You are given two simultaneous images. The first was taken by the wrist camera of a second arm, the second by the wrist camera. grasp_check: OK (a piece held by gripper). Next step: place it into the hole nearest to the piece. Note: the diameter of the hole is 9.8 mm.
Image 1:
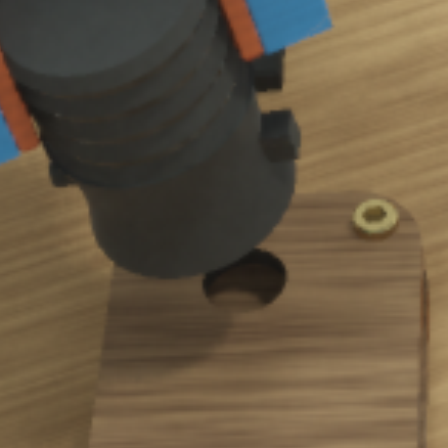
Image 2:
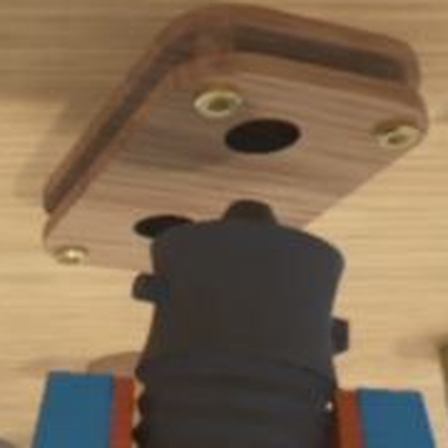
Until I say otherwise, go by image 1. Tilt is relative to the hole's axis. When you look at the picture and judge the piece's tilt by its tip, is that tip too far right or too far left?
The tip is too far right.

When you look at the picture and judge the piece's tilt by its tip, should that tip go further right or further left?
The tip should go further left.

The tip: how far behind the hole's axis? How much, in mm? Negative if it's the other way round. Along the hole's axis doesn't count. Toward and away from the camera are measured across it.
-0.4
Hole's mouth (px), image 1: (244, 280)
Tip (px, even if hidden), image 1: (211, 230)
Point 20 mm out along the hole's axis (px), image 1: (215, 160)
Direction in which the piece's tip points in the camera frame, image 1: [0.21, 0.54, 0.82]
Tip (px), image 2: (250, 208)
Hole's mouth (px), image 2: (262, 137)
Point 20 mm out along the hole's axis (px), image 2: (276, 285)
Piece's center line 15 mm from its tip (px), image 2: (240, 324)
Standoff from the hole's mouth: 9.8 mm
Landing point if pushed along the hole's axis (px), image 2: (244, 138)
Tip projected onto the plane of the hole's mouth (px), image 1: (226, 287)

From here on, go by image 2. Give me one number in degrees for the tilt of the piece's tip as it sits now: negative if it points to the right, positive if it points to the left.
-9°
